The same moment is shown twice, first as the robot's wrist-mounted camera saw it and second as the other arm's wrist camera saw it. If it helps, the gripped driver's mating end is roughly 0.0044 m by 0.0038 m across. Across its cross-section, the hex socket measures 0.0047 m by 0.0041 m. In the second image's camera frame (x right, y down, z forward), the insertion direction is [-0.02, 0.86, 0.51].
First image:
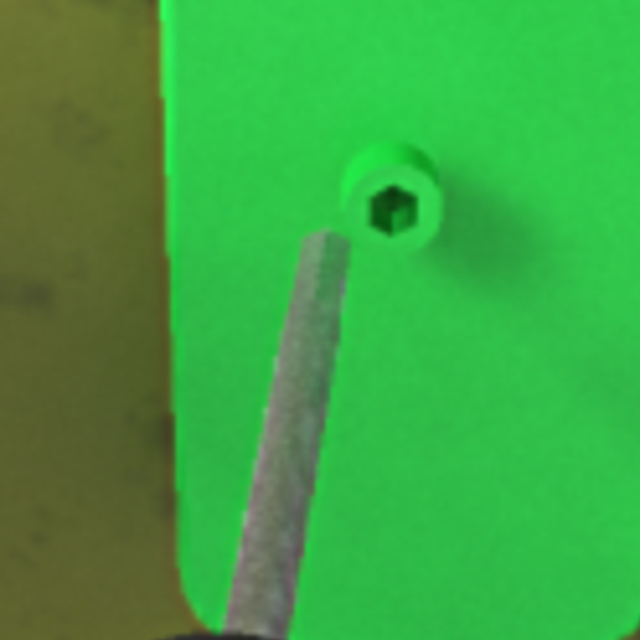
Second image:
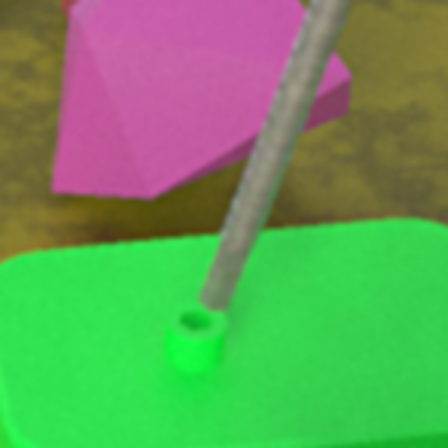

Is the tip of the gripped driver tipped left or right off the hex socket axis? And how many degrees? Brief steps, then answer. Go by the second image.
Tip at x=213, y=303
30 mm back along its center line: x=288, y=112
If it were straight, that would be at x=230, y=95
The difference has a component of 58.7 px right
At about 8.71 px/mm, that's 58.7 / 8.71 = 6.7 mm
Its rear end leans asin(6.7 / 30) = 13° that way, so its tip points left
Final answer: left, 13 degrees
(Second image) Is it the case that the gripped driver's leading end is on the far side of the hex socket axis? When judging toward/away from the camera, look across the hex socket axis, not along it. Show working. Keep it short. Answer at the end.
The second image: tip at x=213, y=303, hex socket at x=196, y=320
The first image: tip at x=327, y=249, hex socket at x=393, y=210
Let g be the gap along the axis, d the offset away from the second image's camera, and s the offset to the right in the second image
s ≈ 2.0 mm
In the second image it looks 2.3 mm out along the axis: 0.79 g + 0.62 d = 2.3
In the first image it looks -5.4 mm across the axis (right is positive): 0.92 d - 0.39 s = -5.4
Solving: g = 6.9 mm, d = -5.0 mm
Final answer: no
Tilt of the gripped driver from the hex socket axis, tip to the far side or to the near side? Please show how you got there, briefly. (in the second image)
If it were straight, the gripped driver would be seen about 53° from end-on
It's seen about 51° from end-on
Its rear end leans 53 - 51 = 2° to the near side, so its tip points to the far side
Final answer: far side
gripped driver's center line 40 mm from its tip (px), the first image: x=264, y=588
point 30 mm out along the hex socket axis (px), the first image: x=406, y=369
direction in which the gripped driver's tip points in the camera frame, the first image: [0.16, -0.68, 0.71]
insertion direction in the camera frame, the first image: [0.06, -0.53, 0.85]
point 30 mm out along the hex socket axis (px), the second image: x=211, y=122
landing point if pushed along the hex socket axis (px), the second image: x=210, y=346
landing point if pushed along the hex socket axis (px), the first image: x=326, y=216
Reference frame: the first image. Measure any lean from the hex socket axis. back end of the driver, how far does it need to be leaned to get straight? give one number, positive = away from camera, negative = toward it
-11°
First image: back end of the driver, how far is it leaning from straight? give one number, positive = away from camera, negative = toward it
+11°
